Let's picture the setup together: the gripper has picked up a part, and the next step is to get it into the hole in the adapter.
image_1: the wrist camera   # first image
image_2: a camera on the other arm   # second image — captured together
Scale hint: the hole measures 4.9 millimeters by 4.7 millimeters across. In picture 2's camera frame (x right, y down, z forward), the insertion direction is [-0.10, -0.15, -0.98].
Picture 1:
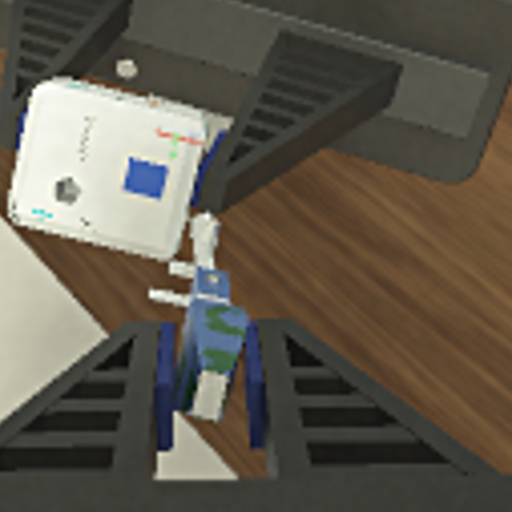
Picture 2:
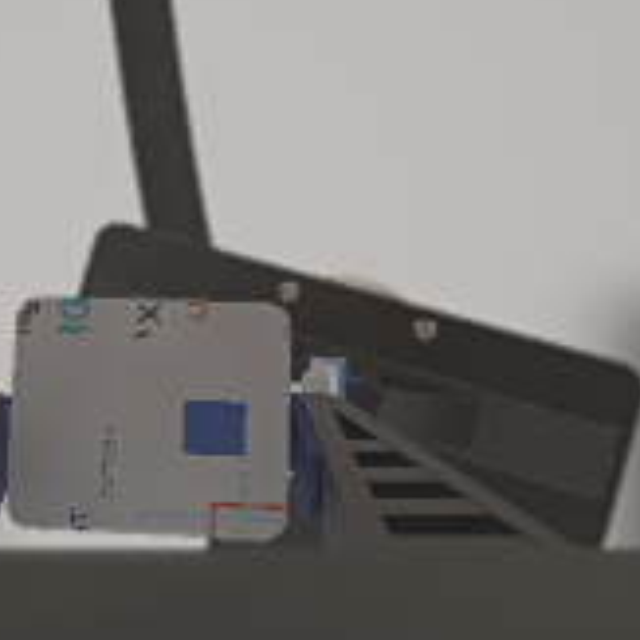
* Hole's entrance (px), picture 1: (66,191)
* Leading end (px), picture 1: (203,224)
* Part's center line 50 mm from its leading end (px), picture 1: (207,320)
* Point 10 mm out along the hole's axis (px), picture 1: (55,201)
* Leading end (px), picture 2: (315,388)
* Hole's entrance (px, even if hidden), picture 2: (121,377)
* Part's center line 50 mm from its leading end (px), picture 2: (326,389)
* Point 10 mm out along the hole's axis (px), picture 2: (131,380)
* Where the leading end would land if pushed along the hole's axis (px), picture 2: (315,388)
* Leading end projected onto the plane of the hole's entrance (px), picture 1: (203,223)
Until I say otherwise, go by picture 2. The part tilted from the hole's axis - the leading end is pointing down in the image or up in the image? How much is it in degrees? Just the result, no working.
Down, 1°
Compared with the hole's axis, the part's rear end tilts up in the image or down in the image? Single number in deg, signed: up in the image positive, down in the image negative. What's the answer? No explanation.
1
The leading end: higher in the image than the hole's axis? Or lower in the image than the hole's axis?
Lower
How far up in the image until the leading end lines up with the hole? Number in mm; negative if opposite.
1.4
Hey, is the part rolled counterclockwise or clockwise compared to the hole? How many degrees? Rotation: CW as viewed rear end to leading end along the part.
Unclear from this view: probably between 8° clockwise and 20° counterclockwise. I'd look again from closer, or from another side.
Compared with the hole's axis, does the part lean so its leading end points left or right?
Left
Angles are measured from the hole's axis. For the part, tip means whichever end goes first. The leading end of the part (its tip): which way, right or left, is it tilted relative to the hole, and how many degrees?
Left, 4°
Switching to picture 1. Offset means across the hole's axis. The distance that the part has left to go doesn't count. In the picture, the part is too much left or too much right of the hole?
Too much right
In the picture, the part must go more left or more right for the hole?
More left
